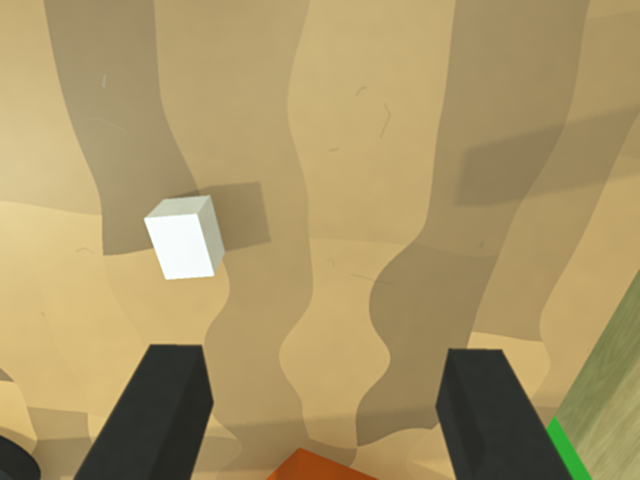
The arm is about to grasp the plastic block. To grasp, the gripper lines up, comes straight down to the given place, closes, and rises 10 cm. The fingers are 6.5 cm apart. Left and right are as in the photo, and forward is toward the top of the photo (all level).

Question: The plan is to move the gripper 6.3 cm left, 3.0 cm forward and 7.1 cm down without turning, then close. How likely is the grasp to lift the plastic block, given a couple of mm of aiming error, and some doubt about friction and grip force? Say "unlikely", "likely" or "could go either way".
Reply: could go either way
